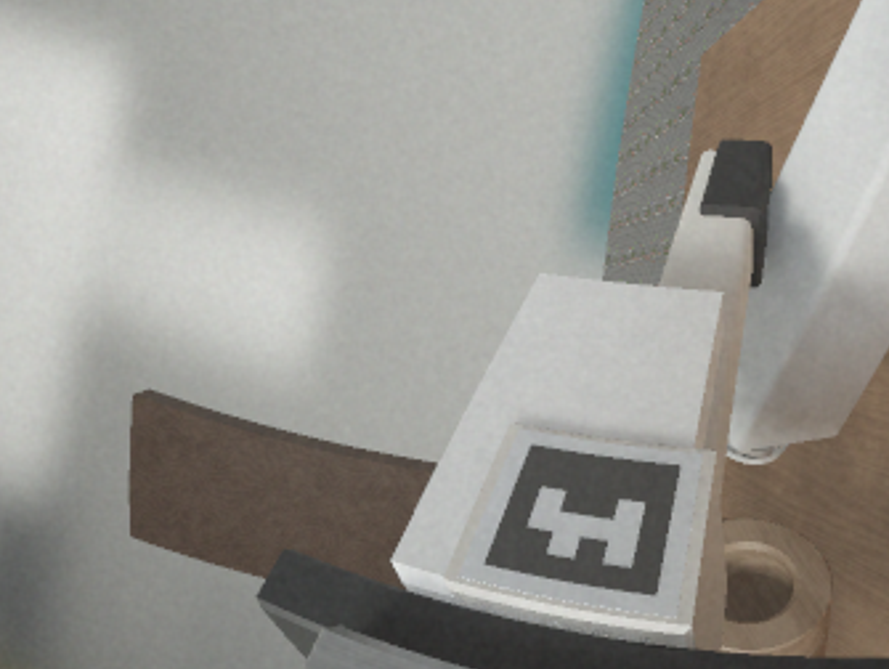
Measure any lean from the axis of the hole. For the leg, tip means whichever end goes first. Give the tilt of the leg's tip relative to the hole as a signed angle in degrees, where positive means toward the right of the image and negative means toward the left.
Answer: -19.7°

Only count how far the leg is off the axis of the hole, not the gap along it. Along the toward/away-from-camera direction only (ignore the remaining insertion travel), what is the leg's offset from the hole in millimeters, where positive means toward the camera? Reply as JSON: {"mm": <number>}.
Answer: {"mm": -18}

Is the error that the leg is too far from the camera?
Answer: Yes

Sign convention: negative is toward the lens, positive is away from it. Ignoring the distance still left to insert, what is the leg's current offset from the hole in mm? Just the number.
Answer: 18
